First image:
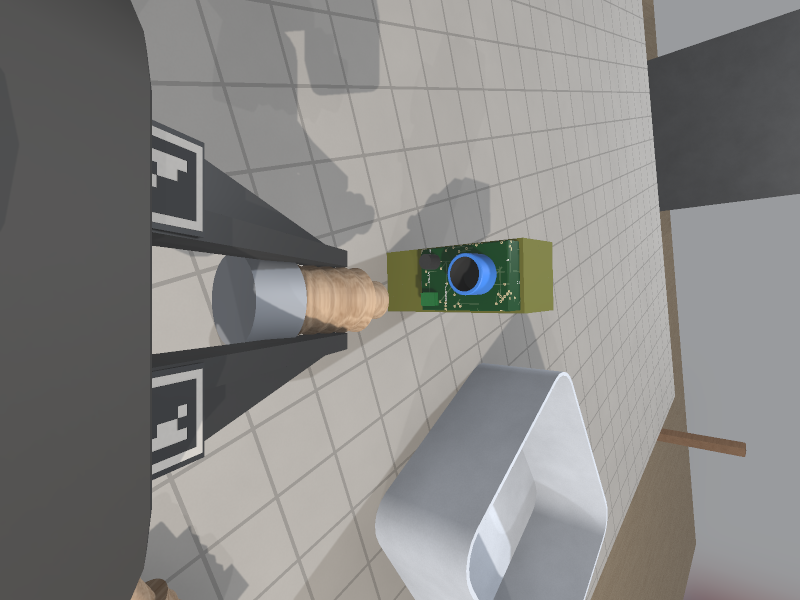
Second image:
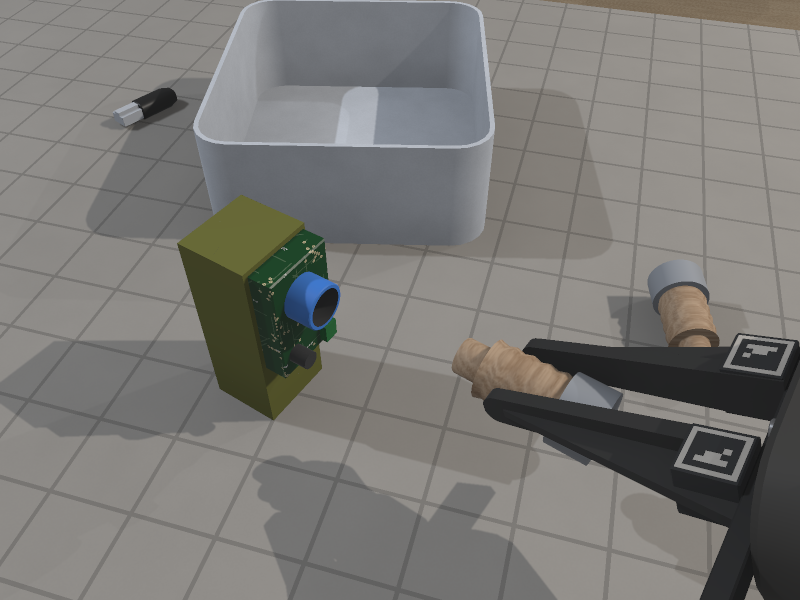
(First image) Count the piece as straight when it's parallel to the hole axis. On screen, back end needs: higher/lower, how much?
Lower, 1.9°
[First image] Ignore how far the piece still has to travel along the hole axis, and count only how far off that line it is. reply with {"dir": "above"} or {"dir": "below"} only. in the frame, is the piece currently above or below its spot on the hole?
{"dir": "below"}
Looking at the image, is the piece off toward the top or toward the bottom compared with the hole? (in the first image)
It's off toward the bottom of the image.
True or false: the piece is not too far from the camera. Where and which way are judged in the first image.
False
